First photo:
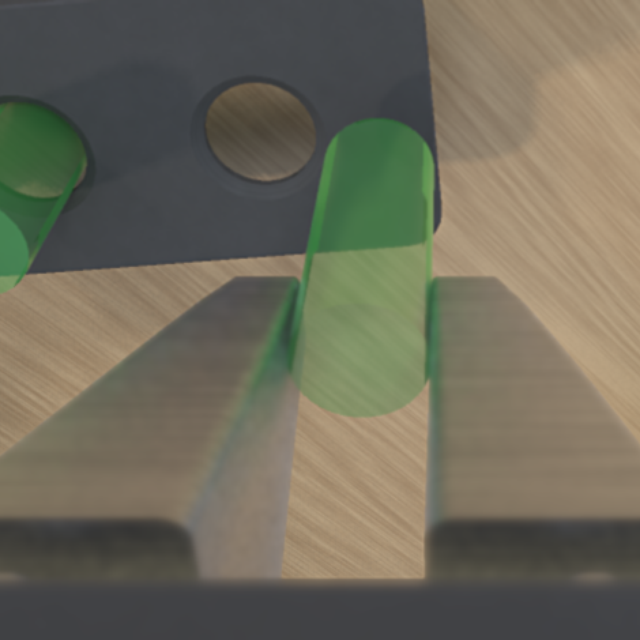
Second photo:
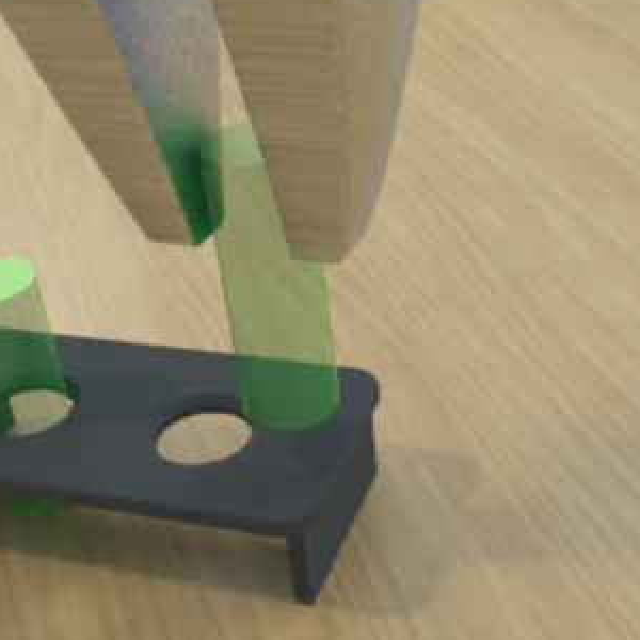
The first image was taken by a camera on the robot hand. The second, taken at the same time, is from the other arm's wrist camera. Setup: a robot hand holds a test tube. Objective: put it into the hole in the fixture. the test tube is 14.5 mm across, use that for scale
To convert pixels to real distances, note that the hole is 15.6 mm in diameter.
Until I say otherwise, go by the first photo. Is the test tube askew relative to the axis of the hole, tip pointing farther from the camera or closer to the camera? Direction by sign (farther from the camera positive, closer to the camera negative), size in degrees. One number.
0
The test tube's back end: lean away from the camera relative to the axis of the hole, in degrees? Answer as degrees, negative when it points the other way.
0
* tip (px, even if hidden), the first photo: (379, 165)
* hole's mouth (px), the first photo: (258, 140)
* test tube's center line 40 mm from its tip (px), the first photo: (360, 345)
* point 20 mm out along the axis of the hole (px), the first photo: (238, 212)
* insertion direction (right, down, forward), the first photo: [-0.01, -0.58, 0.81]
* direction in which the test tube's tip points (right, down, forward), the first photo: [0.00, -0.58, 0.81]
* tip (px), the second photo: (292, 406)
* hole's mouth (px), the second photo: (201, 427)
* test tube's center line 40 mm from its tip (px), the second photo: (256, 162)
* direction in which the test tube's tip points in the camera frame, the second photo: [0.11, 0.81, 0.57]
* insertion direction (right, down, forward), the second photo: [0.10, 0.81, 0.58]
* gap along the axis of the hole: 7.5 mm
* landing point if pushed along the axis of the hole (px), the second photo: (297, 446)
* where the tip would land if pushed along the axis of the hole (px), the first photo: (381, 140)
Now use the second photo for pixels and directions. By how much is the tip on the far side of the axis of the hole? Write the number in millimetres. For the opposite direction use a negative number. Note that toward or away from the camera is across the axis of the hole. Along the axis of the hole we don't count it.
-9.0
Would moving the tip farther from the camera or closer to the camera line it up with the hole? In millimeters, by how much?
farther, 9.0 mm
